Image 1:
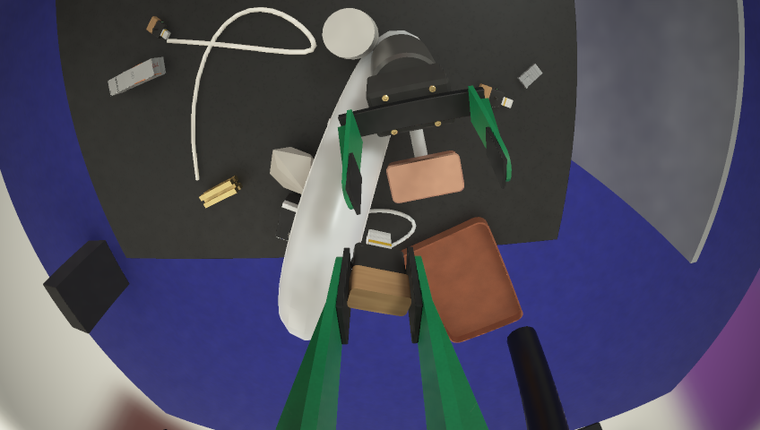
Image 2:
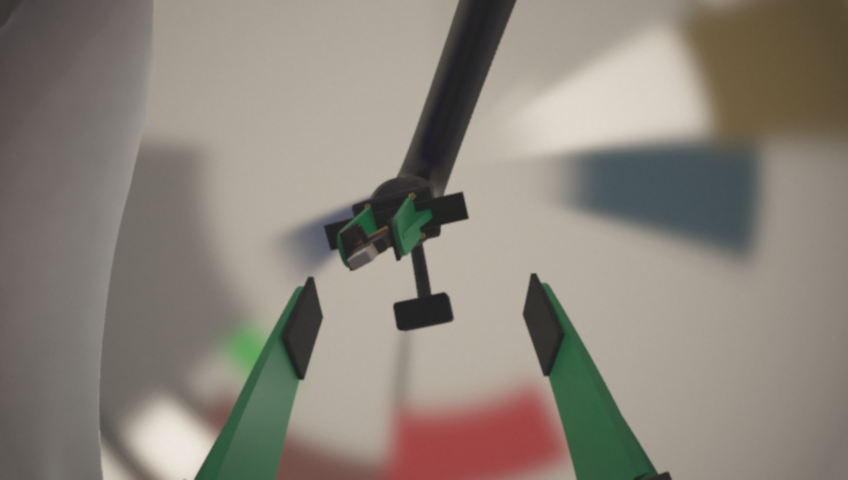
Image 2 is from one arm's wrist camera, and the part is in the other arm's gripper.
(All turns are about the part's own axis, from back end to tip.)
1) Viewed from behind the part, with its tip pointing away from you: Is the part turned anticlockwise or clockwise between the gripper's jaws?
Clockwise
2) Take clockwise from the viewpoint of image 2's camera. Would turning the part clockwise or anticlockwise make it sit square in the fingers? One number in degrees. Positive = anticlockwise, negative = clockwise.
-15.3
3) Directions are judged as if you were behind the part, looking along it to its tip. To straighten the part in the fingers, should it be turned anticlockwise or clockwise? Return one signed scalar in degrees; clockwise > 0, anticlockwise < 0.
-15.3
